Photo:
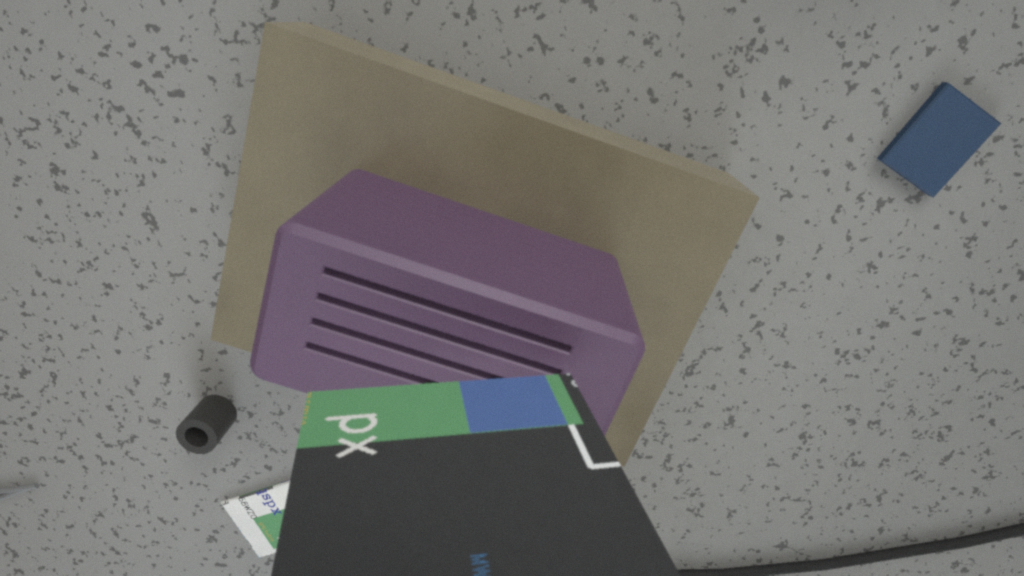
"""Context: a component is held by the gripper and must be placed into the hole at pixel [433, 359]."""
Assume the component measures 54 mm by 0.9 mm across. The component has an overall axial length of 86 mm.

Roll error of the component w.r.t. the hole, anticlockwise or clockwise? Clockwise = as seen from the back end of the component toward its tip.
anticlockwise
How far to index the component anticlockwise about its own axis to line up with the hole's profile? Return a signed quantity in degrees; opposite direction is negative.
-17
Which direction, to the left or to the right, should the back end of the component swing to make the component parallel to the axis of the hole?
left
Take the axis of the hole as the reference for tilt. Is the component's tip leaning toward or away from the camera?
It's leaning away from the camera.
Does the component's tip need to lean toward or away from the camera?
It needs to lean toward the camera.
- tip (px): (443, 383)
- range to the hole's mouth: 14.2 cm
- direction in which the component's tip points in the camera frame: [-0.19, -0.37, 0.91]
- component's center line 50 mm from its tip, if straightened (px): (393, 575)
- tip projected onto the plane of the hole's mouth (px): (449, 363)
